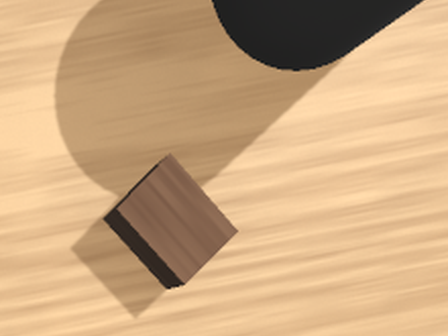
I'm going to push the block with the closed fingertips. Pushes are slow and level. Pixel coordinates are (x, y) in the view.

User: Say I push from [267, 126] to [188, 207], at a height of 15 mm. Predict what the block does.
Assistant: It slides along with almost no turn.
